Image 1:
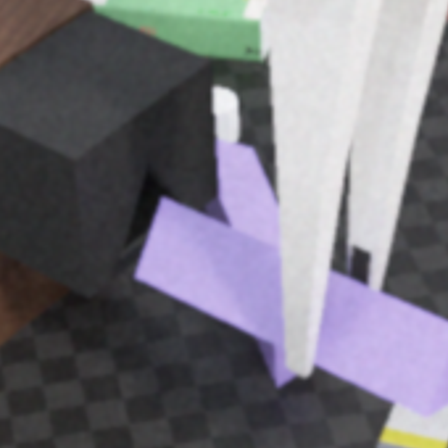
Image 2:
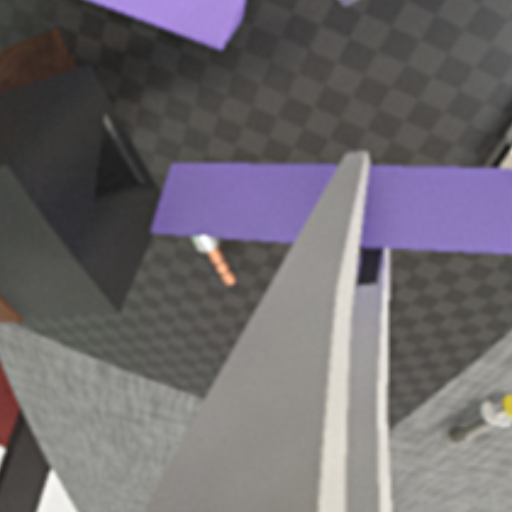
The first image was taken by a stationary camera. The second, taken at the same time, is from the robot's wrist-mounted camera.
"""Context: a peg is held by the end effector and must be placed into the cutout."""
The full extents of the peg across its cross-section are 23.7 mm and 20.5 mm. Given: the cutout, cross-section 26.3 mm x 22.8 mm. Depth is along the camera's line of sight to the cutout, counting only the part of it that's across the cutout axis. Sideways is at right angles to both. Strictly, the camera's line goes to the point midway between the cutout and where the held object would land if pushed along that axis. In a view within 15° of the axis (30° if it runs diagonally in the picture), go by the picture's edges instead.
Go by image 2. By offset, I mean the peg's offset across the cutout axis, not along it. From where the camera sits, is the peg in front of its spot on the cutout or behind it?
behind
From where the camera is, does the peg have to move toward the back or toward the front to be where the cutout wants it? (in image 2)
front
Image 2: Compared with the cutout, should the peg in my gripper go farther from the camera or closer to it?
It should go closer to the camera.
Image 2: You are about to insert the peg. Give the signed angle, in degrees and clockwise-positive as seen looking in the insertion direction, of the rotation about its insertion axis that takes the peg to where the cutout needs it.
-9.3°
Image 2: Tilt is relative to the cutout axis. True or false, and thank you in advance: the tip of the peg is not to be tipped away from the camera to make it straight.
True
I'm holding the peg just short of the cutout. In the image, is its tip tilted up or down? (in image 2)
Up
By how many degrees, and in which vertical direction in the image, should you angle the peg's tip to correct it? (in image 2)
8.3° down
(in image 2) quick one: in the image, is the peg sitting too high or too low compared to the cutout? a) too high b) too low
b
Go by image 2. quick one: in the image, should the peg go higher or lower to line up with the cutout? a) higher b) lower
a
